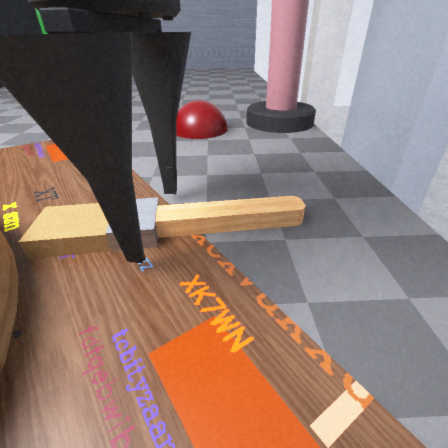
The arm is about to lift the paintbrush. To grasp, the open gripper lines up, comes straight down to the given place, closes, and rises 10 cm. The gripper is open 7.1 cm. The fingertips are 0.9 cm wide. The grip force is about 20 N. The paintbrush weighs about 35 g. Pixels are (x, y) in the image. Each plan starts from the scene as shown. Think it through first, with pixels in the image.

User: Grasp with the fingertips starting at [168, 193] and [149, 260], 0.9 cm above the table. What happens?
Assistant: Way in: clear.
The fingers overlap it by 0.4 cm from their tips.
Width at the pads: 2.7 cm
Once gripped, the pads press on it about 5° from head-on.
Weight: about 35 g
Center of mass: [156, 221], 0.3 cm horizontally from the middle of where it's gripped
The pads can hold that.
Answer: It's held firmly, and lifts cleanly.

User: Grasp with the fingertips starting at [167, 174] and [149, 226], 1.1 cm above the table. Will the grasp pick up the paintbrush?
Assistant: Way in: a finger hits the paintbrush at [154, 224].
Answer: No.

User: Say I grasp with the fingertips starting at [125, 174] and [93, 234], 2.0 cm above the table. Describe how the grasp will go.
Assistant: Way in: clear.
Between the pads: nothing. They close 0.7 cm short of it.
Answer: The fingers miss it, and close on air.

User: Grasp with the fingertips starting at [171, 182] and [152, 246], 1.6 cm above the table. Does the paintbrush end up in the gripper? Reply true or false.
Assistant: Way in: clear.
Between the pads: nothing. They close 0.3 cm short of it.
Answer: false

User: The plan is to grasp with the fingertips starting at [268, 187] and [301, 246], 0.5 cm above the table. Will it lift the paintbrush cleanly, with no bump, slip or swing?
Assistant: Way in: clear.
The fingers overlap it by 0.7 cm from their tips.
Width at the pads: 1.7 cm
Once gripped, the pads press on it head-on.
Weight: about 35 g
Center of mass: [156, 221], 8.1 cm horizontally from the middle of where it's gripped
The pads can hold that.
Answer: Yes

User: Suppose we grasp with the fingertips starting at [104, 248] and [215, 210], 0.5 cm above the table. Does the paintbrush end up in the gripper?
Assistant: Way in: a finger hits the paintbrush at [214, 202].
Answer: No.
